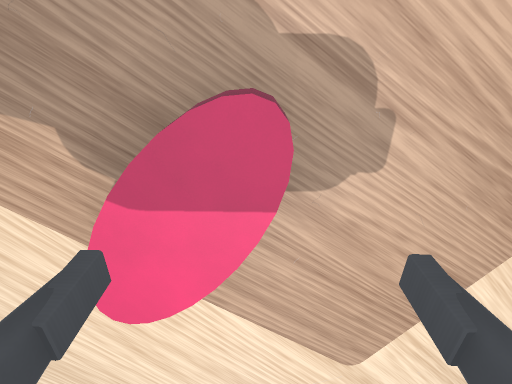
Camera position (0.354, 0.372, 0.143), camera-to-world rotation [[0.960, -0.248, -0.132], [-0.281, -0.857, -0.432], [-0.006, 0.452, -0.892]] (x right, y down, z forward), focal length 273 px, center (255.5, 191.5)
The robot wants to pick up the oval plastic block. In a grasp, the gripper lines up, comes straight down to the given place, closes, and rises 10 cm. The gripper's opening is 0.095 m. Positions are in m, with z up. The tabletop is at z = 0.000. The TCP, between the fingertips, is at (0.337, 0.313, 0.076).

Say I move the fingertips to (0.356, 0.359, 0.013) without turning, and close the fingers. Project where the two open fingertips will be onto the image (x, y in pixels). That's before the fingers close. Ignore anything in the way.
(161, 83) and (375, 85)

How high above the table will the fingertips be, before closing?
0.013 m

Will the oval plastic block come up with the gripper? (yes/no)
no
